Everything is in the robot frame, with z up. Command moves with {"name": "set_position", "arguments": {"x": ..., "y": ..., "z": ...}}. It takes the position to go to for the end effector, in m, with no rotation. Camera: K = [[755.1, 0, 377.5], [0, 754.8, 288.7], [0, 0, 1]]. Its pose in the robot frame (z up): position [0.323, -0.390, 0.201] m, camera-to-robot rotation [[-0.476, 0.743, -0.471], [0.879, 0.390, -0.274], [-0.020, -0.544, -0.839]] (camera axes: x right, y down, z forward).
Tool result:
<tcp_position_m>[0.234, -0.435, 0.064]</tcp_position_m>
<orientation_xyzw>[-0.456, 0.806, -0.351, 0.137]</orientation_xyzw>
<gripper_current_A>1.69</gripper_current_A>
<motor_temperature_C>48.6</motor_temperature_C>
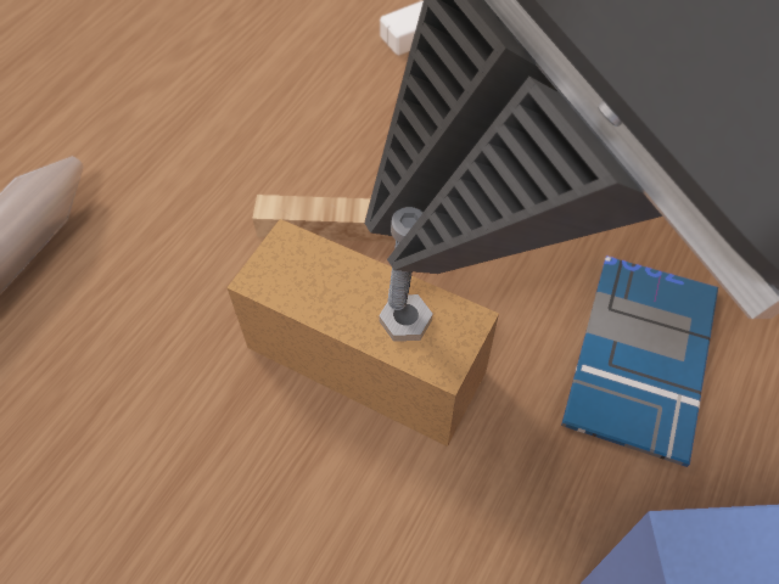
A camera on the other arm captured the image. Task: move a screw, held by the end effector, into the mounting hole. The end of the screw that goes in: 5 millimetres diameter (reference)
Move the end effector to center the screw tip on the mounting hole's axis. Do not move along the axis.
{"name": "set_position", "arguments": {"x": 0.236, "y": -0.432, "z": 0.064}}
